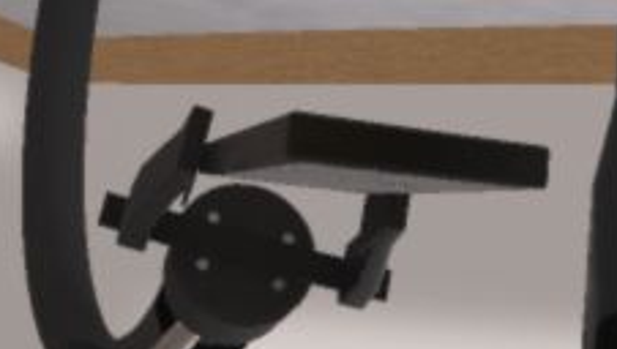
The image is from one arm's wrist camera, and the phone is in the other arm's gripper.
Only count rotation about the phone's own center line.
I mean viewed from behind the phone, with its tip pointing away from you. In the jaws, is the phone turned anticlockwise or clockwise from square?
clockwise
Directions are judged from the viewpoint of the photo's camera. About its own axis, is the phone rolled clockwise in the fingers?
no
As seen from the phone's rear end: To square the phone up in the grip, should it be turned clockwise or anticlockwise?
anticlockwise
